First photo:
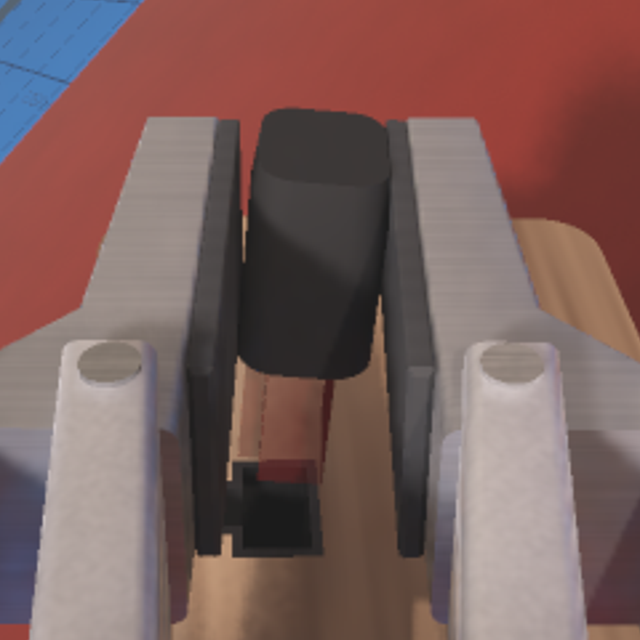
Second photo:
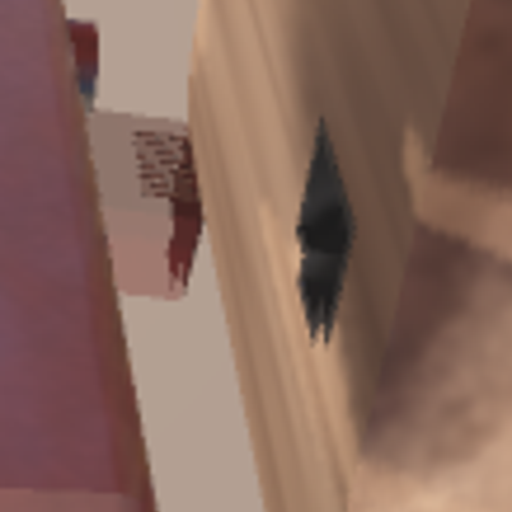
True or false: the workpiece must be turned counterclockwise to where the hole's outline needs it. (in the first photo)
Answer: True
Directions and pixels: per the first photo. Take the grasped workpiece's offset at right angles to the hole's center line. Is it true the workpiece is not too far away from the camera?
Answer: Yes
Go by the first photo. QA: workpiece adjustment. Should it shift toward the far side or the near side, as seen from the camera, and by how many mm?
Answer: Far side, 1.0 mm
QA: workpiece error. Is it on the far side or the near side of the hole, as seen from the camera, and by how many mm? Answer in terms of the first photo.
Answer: Near side, 1.0 mm
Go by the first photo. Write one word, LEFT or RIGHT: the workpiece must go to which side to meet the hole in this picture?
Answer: LEFT
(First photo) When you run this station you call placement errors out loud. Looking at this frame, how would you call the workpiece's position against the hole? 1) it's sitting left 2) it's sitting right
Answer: 2
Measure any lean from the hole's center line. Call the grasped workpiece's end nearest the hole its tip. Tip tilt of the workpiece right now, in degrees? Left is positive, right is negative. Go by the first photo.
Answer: +3°
